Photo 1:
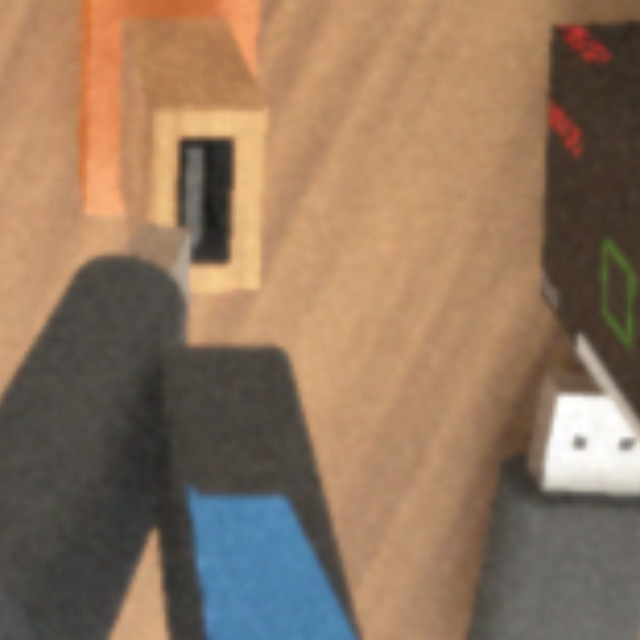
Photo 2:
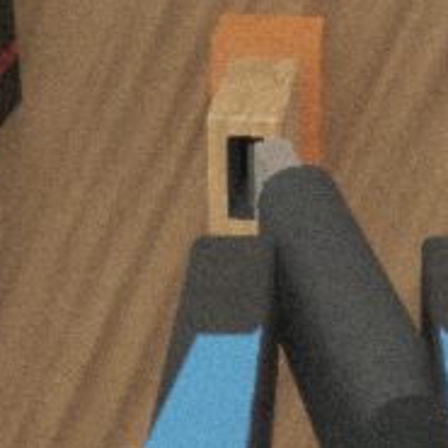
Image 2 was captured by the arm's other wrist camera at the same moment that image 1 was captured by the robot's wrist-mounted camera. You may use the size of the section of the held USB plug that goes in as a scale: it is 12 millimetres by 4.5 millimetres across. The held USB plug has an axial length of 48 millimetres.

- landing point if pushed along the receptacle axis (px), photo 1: (152, 244)
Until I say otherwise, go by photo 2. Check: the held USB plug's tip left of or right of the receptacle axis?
right
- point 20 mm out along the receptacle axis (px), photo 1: (246, 328)
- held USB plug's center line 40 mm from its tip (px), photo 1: (15, 596)
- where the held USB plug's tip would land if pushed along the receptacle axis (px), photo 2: (278, 152)
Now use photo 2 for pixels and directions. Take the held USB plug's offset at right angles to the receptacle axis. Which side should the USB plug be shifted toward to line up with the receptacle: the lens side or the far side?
the far side
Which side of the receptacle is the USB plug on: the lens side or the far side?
the lens side
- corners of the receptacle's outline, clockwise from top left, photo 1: (177, 136), (236, 135), (231, 265), (173, 267)
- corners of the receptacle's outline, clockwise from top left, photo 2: (226, 135), (264, 136), (264, 221), (227, 219)
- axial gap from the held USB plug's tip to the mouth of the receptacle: 7.5 mm
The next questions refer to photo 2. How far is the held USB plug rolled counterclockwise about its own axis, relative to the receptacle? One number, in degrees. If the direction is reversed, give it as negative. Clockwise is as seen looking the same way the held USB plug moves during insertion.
1
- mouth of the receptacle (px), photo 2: (245, 178)
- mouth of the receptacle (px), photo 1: (204, 201)
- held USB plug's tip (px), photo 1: (164, 289)
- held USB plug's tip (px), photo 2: (271, 180)
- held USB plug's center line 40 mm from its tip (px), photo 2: (372, 399)
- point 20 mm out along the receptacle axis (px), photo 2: (220, 263)
